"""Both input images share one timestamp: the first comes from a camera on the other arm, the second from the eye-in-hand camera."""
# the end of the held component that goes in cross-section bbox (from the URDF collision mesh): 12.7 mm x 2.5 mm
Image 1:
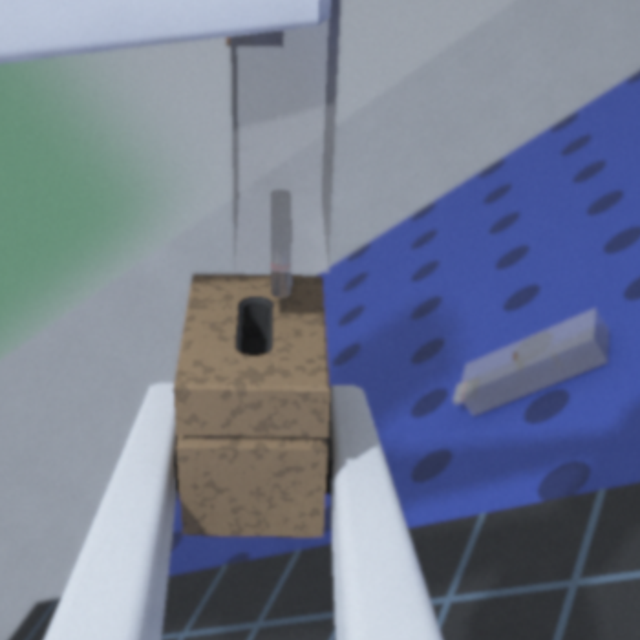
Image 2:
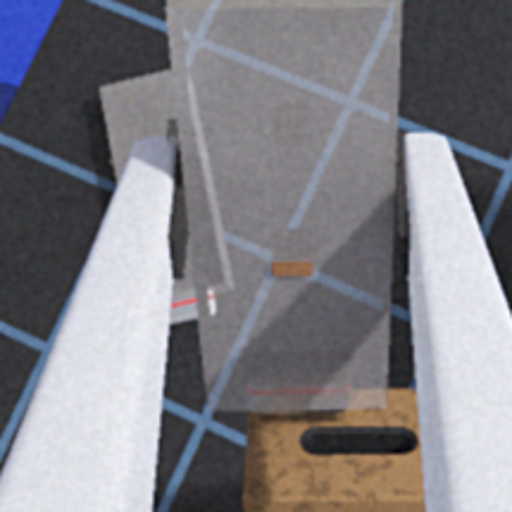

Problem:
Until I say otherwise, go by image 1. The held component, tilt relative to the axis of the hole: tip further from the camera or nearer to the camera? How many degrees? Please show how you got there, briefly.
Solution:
If it were straight, the held component would be seen about 63° from end-on
It's seen about 63° from end-on
Its back end leans 63 - 63 = 0°
Final answer: 0°

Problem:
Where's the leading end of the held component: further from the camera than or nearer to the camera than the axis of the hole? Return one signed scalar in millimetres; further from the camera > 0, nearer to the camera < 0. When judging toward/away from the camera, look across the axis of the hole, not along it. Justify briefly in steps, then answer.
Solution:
Image 1: tip at (280, 274), hole at (254, 324)
Image 2: tip at (298, 406), hole at (358, 440)
Let g be the gap along the axis, d the offset away from image 1's camera, and s the offset to the right in image 1
s ≈ 3.1 mm
In image 1 it looks 6.3 mm out along the axis: 0.87 g + 0.5 d - 0.01 s = 6.3
In image 2 it looks -7.6 mm across the axis (right is positive): -1.0 d - 0.04 s = -7.6
Solving: g = 3.0 mm, d = 7.5 mm
Final answer: +7.5
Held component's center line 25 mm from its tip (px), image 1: (283, 70)
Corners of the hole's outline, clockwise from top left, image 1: (243, 298), (269, 298), (267, 353), (239, 353)
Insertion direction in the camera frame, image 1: [-0.02, 0.79, 0.61]
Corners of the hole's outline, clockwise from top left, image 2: (305, 430), (412, 430), (413, 451), (304, 451)
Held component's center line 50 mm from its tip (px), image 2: (287, 69)
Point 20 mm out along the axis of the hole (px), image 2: (360, 327)
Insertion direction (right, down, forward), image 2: [0.00, 0.74, 0.67]
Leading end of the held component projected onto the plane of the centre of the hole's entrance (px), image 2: (298, 421)
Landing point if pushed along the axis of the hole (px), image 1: (280, 295)
